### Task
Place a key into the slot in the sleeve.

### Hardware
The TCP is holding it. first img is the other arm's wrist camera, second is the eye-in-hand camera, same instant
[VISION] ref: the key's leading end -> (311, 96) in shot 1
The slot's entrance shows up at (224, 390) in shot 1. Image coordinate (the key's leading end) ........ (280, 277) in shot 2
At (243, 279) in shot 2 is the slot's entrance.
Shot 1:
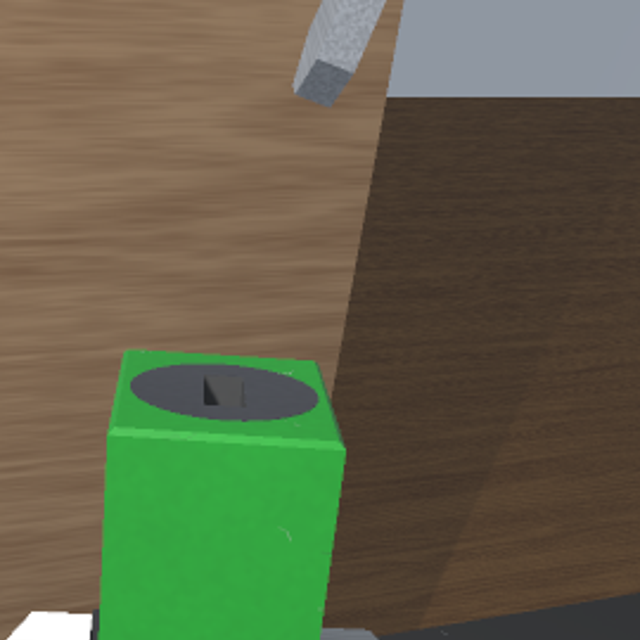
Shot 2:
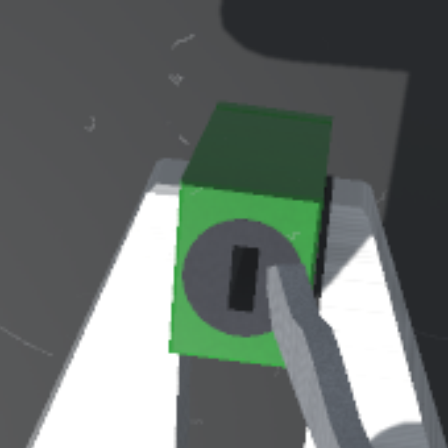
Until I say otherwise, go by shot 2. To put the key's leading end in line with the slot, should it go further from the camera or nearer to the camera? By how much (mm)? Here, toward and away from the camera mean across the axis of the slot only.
Further, 7.3 mm
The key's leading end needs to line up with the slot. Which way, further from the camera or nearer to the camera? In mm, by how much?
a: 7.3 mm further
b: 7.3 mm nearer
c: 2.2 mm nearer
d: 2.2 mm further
a
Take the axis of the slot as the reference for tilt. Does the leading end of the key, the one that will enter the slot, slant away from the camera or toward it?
toward
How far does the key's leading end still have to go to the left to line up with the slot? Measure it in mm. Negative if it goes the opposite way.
3.5
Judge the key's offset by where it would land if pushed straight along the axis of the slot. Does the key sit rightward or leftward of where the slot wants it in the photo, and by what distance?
Rightward, 3.5 mm
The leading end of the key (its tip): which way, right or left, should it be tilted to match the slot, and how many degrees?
Right, 18°
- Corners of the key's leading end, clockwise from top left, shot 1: (292, 84), (327, 98), (330, 108), (294, 94)
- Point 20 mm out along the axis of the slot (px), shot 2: (225, 349)
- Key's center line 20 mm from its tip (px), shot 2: (333, 411)
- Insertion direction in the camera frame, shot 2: [0.02, -0.48, 0.88]
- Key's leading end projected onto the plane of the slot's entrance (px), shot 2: (291, 220)
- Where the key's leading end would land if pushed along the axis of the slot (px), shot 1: (281, 366)
